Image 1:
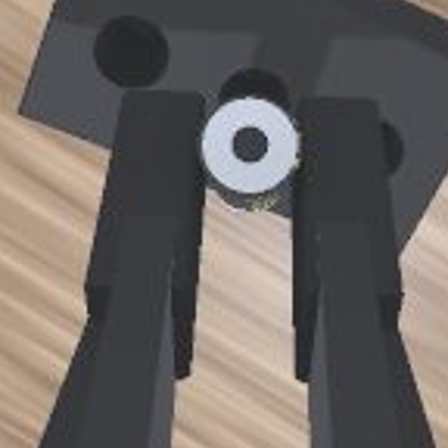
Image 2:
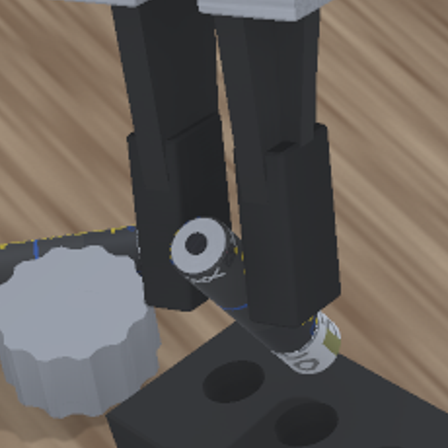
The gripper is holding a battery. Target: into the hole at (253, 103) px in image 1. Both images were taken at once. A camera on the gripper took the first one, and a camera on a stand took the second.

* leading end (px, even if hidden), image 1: (248, 178)
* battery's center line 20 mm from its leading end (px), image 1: (249, 166)
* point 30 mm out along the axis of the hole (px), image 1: (252, 184)
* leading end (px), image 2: (313, 346)
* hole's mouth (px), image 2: (306, 424)
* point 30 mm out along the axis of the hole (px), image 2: (264, 288)
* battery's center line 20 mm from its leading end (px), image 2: (263, 302)
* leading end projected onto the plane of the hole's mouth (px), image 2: (328, 395)
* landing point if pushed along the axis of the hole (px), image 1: (249, 149)
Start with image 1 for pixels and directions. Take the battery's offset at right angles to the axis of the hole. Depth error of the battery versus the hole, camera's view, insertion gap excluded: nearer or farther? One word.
farther
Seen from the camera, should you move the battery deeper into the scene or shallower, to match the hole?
Shallower
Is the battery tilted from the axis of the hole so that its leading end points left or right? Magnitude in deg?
0°
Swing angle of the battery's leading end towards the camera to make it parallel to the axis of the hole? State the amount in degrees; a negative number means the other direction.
29
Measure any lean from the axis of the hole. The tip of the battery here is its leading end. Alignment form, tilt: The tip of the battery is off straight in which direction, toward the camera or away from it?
The tip is off straight by 29° away from the camera.
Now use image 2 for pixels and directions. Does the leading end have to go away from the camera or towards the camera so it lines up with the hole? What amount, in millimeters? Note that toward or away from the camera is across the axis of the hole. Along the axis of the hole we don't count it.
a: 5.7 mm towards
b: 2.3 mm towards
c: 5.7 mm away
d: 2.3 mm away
a
